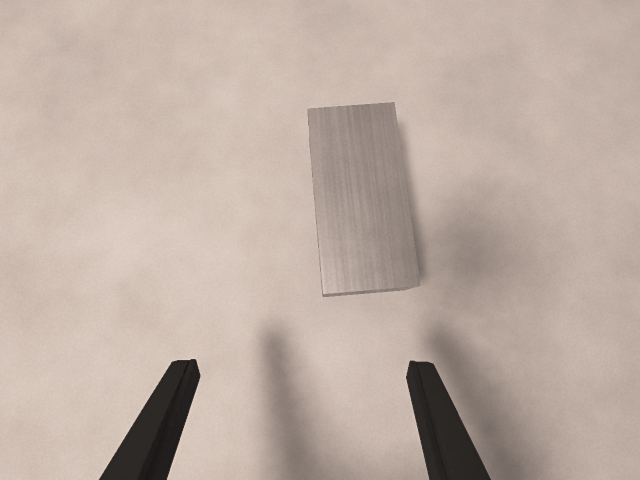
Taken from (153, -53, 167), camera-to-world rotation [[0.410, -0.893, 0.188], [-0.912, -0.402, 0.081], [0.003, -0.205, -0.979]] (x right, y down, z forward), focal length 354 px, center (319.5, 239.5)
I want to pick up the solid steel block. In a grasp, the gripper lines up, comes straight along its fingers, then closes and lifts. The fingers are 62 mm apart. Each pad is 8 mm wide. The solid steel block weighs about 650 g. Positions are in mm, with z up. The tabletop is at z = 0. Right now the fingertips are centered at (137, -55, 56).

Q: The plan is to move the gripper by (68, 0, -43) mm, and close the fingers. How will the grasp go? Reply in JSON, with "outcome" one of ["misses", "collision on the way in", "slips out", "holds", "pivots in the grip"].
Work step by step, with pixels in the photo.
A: Open fingertips: (301, 207) and (438, 208)
Their height above the table: 13 mm
Way in: clear.
The fingers overlap it by 23 mm from their tips.
Width at the pads: 39 mm
Once gripped, the pads press on it about 5° from head-on.
Weight: about 650 g
Center of mass: (357, 202)
The pads can hold that.
Answer: {"outcome": "holds"}
